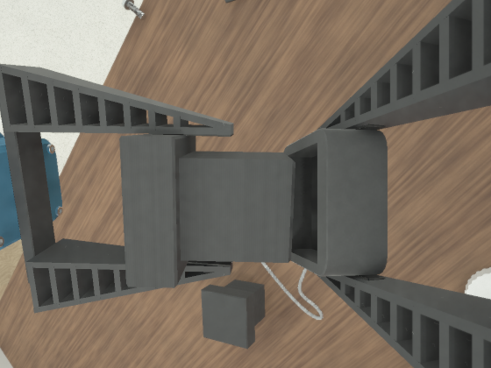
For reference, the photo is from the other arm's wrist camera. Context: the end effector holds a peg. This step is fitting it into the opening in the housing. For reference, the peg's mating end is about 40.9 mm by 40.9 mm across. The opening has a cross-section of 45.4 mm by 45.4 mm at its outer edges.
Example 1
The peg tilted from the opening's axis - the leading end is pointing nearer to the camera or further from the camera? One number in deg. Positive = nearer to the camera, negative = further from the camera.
10
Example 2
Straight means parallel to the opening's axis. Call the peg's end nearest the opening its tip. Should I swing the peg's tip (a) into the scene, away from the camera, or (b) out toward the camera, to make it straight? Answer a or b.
a
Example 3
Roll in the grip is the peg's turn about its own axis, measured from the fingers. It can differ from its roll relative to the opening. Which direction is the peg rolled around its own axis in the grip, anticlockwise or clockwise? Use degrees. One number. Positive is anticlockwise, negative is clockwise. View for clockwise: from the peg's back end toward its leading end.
5
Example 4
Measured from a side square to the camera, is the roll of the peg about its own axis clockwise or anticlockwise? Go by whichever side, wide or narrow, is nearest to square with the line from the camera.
Clockwise
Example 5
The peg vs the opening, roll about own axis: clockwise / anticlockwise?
Clockwise
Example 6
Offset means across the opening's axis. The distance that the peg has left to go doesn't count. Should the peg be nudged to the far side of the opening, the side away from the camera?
No
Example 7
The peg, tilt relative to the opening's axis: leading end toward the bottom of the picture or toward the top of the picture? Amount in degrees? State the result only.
1° down
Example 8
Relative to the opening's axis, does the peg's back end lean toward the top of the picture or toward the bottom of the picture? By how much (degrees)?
1° up
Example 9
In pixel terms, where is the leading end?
[288, 202]
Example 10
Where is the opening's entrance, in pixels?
[298, 203]
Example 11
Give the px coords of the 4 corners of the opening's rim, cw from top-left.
[284, 156], [317, 142], [317, 264], [284, 249]
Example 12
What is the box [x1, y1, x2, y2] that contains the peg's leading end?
[282, 155, 295, 259]
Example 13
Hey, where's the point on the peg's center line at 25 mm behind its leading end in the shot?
[231, 201]
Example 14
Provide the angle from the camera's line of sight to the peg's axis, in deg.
84
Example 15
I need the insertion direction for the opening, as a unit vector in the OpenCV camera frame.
[0.99, 0.00, 0.15]
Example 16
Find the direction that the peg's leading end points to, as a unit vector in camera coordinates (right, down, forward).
[1.00, 0.02, -0.03]
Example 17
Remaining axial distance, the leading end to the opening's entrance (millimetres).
3.8 mm
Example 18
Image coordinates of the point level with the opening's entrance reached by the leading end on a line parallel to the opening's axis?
[296, 202]
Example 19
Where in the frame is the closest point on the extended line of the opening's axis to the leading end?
[290, 203]
